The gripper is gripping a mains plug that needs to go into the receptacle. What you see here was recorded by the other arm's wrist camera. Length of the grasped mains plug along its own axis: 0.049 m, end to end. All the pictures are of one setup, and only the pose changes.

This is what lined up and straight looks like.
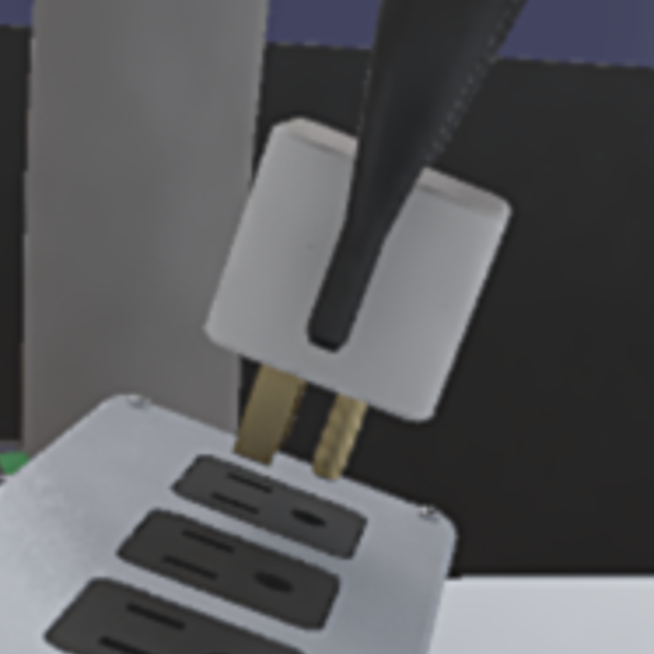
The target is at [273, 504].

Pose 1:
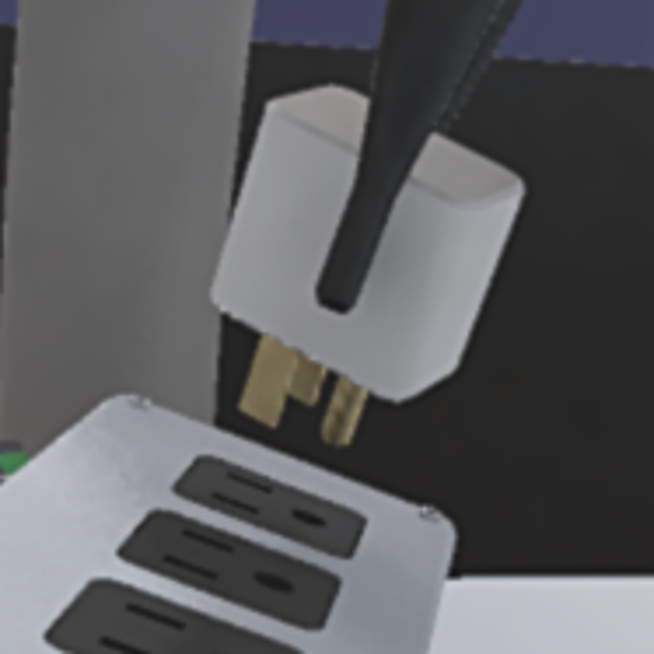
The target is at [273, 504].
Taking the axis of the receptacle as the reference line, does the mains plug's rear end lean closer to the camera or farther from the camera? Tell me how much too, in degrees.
closer, 12°
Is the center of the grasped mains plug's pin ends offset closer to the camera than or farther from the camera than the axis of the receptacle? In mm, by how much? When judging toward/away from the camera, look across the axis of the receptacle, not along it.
farther, 10 mm
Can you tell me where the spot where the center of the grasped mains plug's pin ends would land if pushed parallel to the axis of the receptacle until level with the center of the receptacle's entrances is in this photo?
[279, 487]

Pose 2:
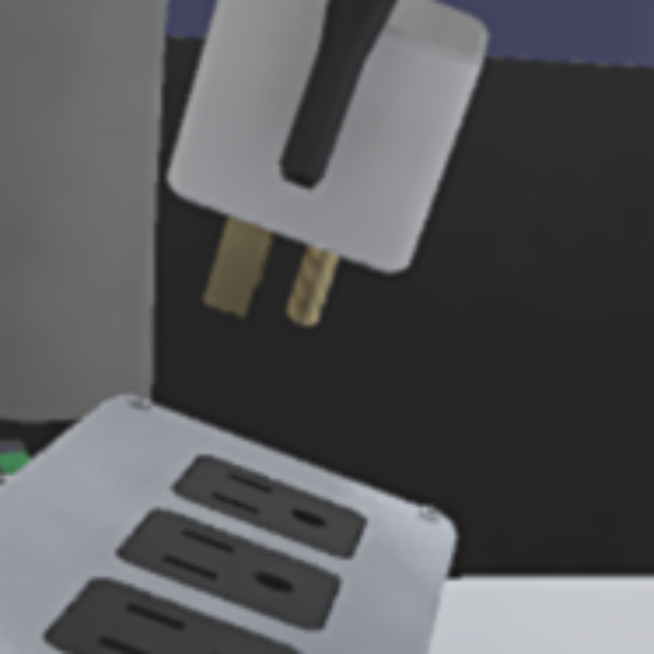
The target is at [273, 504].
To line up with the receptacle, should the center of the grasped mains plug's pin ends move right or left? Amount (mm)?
right, 12 mm
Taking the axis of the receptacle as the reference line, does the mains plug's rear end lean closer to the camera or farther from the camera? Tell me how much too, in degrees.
closer, 12°
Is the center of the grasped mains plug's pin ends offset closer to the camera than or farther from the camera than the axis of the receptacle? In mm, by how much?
closer, 1 mm
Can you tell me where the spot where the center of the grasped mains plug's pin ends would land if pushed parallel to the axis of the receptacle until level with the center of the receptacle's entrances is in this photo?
[201, 481]

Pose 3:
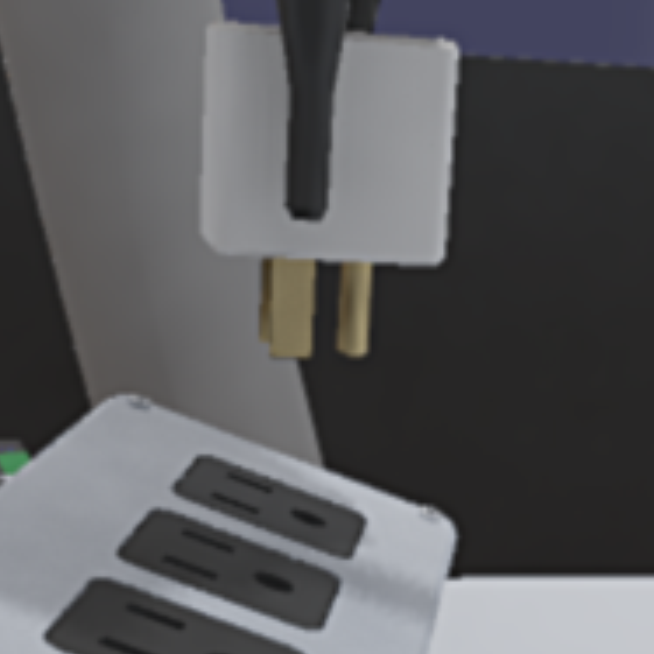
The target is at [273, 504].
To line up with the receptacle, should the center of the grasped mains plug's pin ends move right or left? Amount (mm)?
right, 2 mm
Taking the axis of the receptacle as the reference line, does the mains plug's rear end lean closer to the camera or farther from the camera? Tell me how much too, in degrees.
farther, 2°
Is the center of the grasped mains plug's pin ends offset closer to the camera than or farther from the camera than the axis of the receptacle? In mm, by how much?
farther, 11 mm
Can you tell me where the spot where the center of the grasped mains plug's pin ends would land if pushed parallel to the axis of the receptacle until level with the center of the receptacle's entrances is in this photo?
[268, 481]

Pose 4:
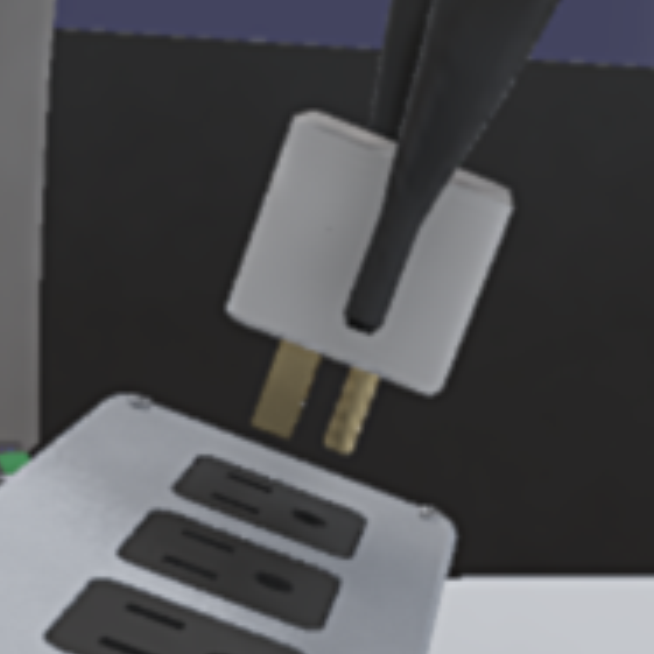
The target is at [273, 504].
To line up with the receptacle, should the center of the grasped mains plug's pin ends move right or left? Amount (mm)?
left, 1 mm
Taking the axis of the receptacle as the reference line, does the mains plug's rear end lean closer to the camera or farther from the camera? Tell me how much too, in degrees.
farther, 2°
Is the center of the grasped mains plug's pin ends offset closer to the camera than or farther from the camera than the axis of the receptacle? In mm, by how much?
farther, 17 mm
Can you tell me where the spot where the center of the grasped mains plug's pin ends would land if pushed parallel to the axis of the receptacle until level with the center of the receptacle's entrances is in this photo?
[287, 477]

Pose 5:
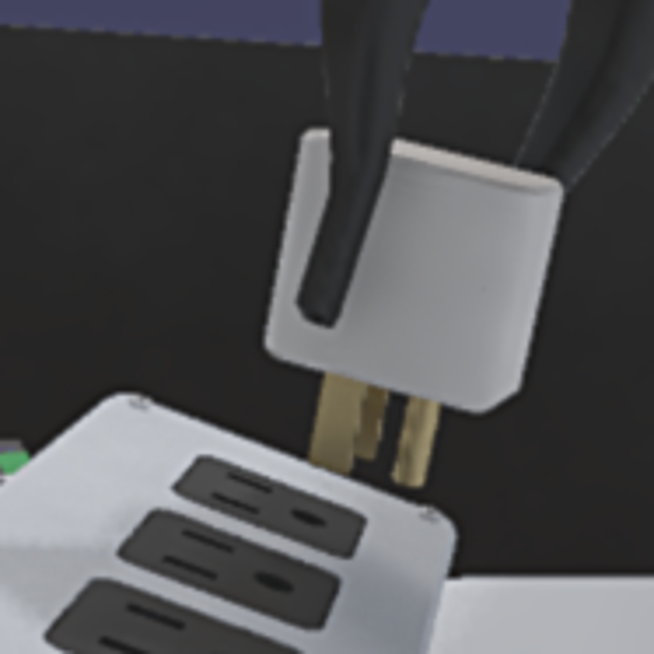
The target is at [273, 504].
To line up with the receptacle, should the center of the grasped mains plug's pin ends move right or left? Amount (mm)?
left, 13 mm
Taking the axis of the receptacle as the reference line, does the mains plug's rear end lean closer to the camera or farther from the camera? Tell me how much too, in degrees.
0°
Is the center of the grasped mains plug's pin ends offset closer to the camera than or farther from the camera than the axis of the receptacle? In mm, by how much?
closer, 2 mm
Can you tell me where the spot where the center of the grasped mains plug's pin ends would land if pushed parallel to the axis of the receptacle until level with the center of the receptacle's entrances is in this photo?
[347, 536]
